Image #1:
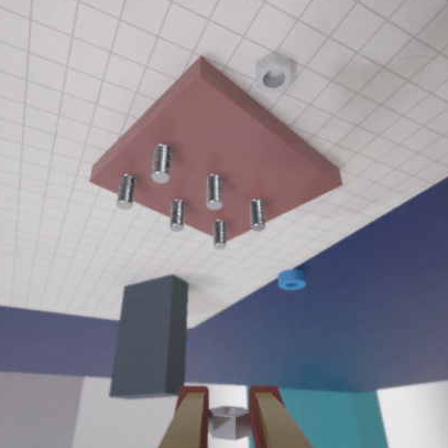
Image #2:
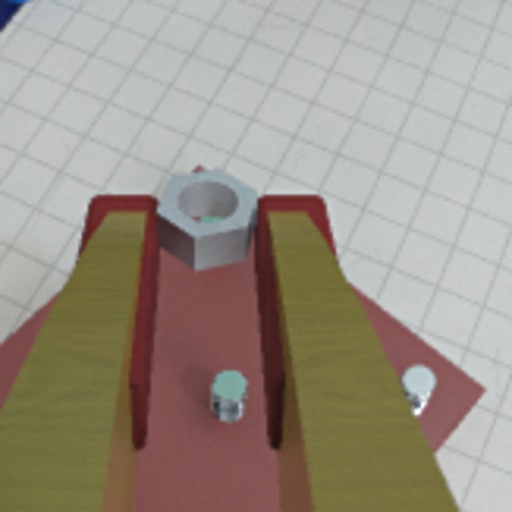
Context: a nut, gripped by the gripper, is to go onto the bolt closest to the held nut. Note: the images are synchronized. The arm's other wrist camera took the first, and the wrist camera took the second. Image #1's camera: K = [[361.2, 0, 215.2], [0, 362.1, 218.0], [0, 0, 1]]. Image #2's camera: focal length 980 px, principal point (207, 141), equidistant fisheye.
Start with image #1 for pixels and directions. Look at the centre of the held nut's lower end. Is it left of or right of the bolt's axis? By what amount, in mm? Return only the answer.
right, 5.3 mm

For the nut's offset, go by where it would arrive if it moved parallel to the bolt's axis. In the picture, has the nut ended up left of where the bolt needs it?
No

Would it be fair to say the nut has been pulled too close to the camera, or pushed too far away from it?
pulled

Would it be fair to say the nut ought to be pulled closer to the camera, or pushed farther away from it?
pushed

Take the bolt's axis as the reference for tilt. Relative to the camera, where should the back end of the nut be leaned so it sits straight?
Toward the camera

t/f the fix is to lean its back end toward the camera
true

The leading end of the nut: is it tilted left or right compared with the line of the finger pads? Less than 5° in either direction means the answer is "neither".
neither
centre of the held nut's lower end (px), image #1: (229, 410)
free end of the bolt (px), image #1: (214, 205)
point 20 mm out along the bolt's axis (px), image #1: (214, 242)
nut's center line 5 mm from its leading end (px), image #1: (229, 427)
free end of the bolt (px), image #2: (230, 385)
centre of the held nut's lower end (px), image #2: (207, 236)
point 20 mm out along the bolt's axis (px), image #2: (232, 353)
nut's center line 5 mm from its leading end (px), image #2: (207, 210)
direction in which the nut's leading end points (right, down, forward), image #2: [-0.01, 0.78, 0.63]
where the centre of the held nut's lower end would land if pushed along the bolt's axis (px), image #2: (207, 422)
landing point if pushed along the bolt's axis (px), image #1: (225, 195)
